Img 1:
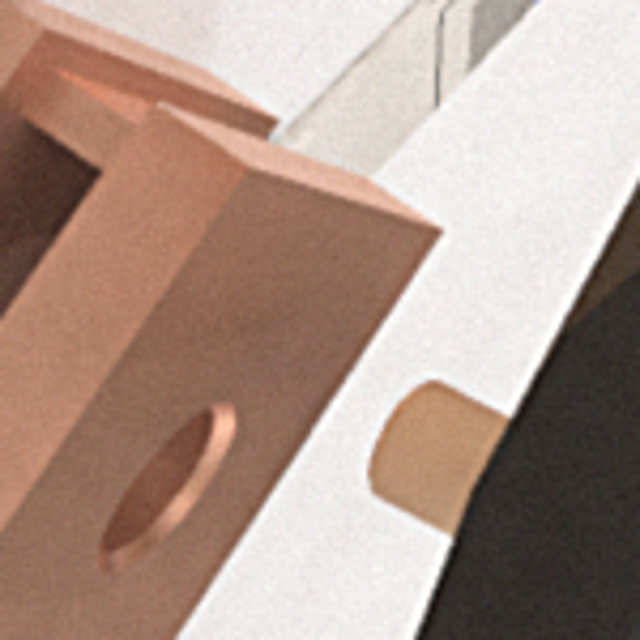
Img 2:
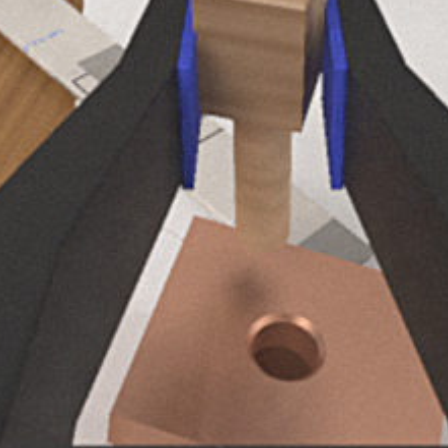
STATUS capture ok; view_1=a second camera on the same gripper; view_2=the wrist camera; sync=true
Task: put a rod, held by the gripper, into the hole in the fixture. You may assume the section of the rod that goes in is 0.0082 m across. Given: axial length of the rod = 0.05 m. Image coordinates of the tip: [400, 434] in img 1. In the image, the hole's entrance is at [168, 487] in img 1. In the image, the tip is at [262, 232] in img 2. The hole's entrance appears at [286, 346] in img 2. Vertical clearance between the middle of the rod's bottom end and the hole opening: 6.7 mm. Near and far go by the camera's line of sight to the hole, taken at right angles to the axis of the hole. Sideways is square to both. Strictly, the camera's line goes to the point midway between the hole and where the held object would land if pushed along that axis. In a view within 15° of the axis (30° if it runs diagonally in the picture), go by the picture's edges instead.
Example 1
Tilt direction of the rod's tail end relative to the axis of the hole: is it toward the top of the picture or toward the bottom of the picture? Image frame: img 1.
up
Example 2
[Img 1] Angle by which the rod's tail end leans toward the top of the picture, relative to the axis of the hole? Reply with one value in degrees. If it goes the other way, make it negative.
6
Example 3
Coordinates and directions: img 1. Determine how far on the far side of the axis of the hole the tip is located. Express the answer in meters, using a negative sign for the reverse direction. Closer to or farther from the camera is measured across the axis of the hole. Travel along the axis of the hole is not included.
0.0114
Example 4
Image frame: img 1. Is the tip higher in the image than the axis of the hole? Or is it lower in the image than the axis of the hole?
higher
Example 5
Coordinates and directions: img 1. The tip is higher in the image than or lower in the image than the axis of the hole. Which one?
higher
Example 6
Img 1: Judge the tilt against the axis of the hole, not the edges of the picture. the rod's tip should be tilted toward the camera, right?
yes
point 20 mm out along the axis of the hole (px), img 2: [309, 254]
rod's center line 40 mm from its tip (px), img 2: [262, 28]
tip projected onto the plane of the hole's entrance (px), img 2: [256, 262]
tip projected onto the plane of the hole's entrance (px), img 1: [319, 377]
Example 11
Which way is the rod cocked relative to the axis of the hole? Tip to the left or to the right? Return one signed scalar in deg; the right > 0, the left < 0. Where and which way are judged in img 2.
7
